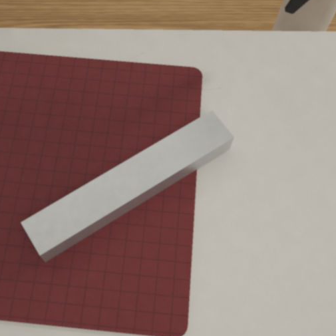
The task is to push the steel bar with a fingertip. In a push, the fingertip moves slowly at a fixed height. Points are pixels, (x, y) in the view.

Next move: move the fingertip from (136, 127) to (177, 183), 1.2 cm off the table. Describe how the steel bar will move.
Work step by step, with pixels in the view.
In the view, it goes mostly down.
The center of mass is at (131, 183).
The push's line passes right of the center of mass.
Pushing down, right of the center of mass, turns it clockwise.
Answer: It slides, and turns clockwise by about 25° (seen from above).
